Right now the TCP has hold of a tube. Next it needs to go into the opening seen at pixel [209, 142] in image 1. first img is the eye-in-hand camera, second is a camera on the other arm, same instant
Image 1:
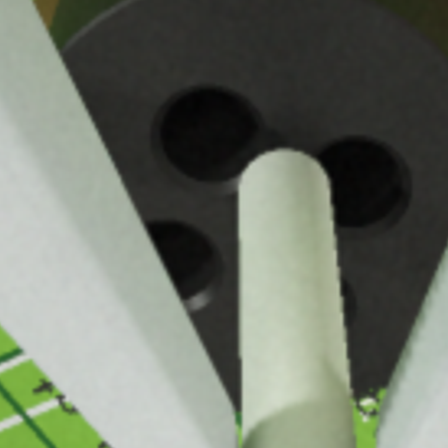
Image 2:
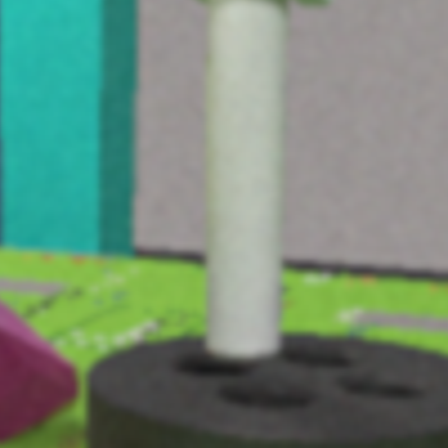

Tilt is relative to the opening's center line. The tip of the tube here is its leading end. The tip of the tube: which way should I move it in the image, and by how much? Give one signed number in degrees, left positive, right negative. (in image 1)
-3°

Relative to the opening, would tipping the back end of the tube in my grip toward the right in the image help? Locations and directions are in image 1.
No

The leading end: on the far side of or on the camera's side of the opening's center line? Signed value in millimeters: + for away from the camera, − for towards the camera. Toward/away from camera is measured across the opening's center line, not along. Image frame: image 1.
+4

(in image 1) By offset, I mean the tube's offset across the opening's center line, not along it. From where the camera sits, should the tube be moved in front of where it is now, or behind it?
in front

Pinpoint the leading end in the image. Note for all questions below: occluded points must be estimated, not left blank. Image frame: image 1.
(283, 188)

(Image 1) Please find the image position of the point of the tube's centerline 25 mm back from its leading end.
(289, 282)

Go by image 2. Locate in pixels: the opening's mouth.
(268, 395)

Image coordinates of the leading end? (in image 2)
(242, 351)

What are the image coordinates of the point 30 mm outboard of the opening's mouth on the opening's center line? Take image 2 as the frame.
(278, 225)

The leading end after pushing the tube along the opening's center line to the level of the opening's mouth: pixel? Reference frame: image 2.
(241, 378)

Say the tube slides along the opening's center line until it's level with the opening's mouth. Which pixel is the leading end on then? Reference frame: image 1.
(284, 171)

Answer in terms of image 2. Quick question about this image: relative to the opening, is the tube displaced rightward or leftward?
It's displaced leftward.
